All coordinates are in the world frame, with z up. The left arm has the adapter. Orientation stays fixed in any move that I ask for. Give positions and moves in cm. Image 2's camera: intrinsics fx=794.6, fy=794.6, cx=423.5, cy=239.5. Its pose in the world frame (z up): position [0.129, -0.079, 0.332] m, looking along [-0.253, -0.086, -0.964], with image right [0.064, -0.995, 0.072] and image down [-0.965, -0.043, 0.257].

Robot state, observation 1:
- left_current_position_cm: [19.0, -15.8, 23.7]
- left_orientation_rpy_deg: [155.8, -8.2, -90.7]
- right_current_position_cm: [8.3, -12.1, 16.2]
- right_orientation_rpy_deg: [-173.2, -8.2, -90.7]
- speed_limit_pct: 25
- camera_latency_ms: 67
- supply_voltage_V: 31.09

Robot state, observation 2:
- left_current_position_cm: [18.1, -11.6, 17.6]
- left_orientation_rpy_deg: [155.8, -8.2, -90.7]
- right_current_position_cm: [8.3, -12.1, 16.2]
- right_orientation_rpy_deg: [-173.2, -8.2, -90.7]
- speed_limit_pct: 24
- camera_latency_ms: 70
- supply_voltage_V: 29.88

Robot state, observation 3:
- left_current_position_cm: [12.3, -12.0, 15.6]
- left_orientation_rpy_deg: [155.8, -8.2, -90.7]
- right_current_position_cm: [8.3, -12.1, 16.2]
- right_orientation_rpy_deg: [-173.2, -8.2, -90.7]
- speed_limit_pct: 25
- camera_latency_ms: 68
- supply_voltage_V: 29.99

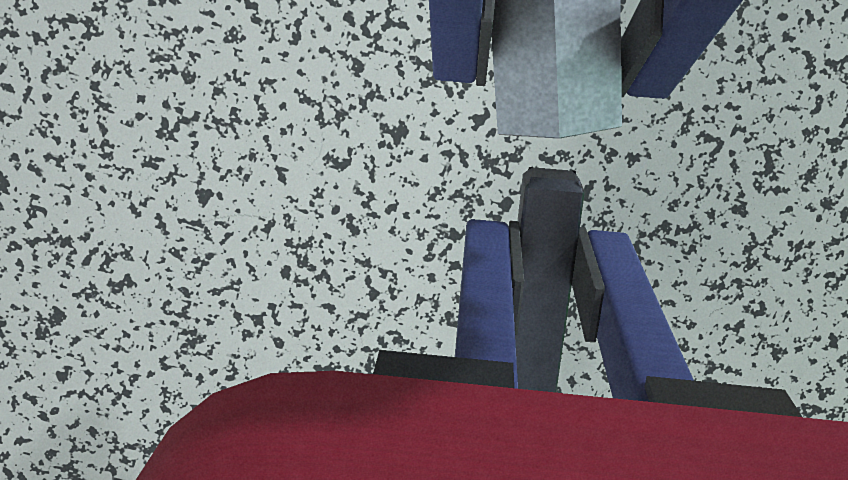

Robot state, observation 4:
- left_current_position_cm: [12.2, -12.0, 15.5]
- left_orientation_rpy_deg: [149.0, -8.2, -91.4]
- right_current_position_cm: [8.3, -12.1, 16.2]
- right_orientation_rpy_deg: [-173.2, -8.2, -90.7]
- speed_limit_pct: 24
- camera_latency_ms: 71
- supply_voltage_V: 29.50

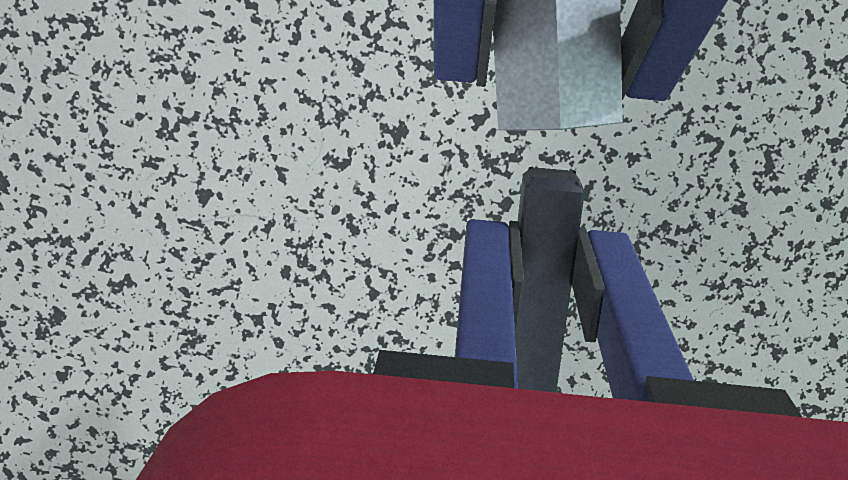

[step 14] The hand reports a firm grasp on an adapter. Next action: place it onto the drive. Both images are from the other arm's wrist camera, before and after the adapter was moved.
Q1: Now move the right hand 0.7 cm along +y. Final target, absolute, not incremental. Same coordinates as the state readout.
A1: [8.3, -11.4, 16.2]
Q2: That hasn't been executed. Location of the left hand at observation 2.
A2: [18.1, -11.6, 17.6]
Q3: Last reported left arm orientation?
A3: [149.0, -8.2, -91.4]
